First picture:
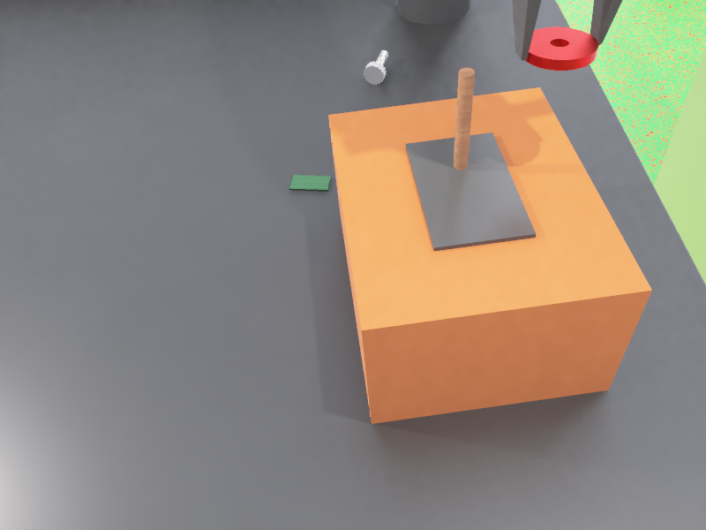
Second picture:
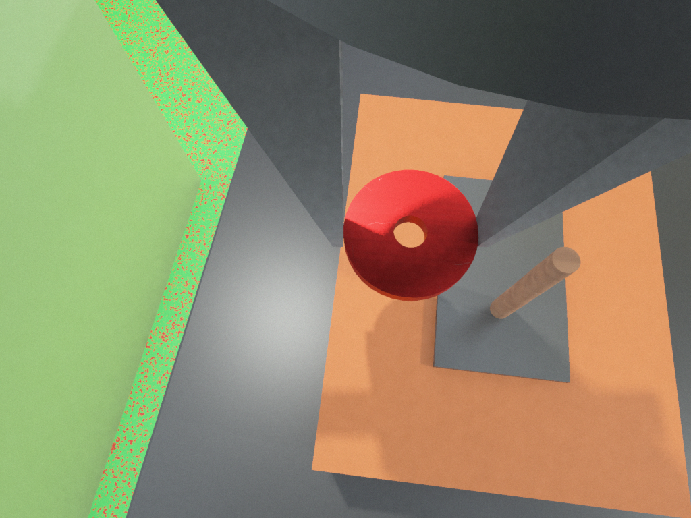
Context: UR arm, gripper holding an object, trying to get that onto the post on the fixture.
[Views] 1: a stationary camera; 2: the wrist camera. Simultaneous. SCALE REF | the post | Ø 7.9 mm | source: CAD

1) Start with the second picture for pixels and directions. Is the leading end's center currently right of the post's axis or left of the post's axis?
Left
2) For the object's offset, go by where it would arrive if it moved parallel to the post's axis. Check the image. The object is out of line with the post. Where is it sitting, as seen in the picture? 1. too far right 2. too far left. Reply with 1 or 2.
2
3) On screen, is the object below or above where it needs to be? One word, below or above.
above
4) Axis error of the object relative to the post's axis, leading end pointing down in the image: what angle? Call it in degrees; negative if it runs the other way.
-5
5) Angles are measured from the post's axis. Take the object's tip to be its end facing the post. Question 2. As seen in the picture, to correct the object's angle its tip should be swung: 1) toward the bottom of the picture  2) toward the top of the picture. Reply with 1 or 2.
1
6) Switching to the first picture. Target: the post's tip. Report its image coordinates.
[466, 72]
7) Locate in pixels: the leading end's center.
[557, 53]
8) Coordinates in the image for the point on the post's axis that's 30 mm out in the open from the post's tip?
[470, 13]
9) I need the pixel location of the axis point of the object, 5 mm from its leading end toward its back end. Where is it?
[559, 43]
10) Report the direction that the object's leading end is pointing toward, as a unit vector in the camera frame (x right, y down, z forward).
[0.06, 0.72, 0.69]
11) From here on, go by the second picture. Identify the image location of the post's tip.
[566, 259]
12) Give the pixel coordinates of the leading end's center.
[408, 237]
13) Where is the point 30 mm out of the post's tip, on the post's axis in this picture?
[628, 214]
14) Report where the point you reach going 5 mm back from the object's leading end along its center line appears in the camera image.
[410, 231]
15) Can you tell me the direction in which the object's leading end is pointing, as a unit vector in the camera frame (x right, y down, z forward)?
[0.03, 0.26, 0.97]
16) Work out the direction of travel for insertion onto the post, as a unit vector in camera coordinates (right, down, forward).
[0.00, 0.34, 0.94]
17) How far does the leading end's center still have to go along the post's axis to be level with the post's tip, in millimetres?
3.8 mm
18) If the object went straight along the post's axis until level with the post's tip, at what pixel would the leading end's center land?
[406, 242]
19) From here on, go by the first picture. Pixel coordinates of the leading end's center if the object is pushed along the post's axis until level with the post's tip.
[556, 60]
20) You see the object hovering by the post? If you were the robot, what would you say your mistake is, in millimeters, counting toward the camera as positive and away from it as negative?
-15.1 mm
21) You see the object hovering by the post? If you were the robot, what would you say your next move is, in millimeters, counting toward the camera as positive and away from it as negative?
+15.1 mm
